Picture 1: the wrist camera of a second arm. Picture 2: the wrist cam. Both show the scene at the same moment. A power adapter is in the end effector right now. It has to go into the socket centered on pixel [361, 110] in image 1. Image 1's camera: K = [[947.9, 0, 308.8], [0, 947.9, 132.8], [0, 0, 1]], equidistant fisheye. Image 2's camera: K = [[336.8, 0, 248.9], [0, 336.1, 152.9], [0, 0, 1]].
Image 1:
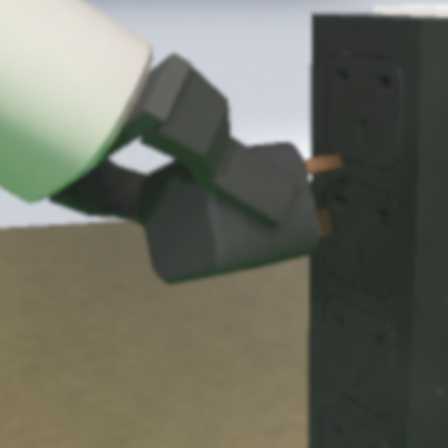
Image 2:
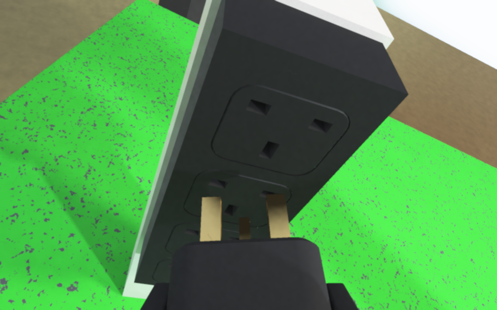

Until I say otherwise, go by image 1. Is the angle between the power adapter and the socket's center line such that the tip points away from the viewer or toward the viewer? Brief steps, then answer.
Tip at (322, 198)
50 mm back along its center line: (186, 219)
If it were straight, that would be at (182, 217)
The difference has a component of 3.8 px toward the viewer
At about 1.47 px/mm, that's 3.8 / 1.47 = 2.6 mm
Its tail end leans asin(2.6 / 50) = 3° that way, so its tip points away from the viewer
So: away

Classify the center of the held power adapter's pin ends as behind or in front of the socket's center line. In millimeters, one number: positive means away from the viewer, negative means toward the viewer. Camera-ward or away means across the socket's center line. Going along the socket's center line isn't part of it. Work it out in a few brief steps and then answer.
Image 1: tip at (322, 198), socket at (361, 110)
Image 2: tip at (243, 211), socket at (278, 136)
Let g be the gap along the axis, d the offset away from image 1's camera, and s the offset downward in image 1
s ≈ 27.2 mm
In image 1 it looks 14.6 mm out along the axis: 0.8 g + 0.6 d - 0.03 s = 14.6
In image 2 it looks -14.8 mm across the axis (right is positive): -0.96 d - 0.28 s = -14.8
Solving: g = 13.7 mm, d = 7.5 mm
So: 7.5

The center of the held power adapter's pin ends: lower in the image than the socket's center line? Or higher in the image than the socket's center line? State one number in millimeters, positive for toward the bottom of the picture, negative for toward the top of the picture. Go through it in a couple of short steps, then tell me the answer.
Tip at (322, 198), socket at (361, 110)
Gap along the axis ≈ 13.8 mm
Pushed straight in, it lands at (356, 194)
Its miss has a component of 83.2 px toward the bottom of the picture
Scale that way ≈ 3.06 px/mm
Offset = 83.2 / 3.06 = 27.2 mm
So: 27.2

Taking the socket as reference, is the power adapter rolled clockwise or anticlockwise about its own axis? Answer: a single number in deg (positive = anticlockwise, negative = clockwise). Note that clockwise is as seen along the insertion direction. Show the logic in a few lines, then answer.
Across its tip, its midline runs from (314, 164) to (329, 233)
Matched to the socket, that would run from (322, 163) to (322, 233)
So it's rolled about 21° anticlockwise
So: 21
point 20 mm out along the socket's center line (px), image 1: (310, 113)
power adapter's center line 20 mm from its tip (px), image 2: (246, 264)
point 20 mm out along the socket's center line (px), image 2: (281, 183)
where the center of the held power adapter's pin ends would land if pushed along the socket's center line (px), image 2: (244, 182)
